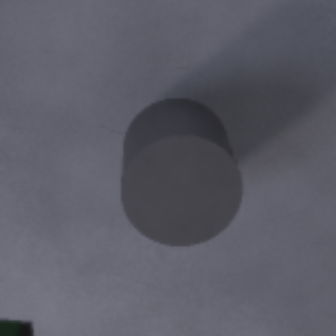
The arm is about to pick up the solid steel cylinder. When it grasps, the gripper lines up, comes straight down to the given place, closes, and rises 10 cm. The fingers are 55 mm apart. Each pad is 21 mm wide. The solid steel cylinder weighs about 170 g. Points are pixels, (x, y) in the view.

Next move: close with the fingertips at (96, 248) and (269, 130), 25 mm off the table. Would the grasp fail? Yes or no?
No
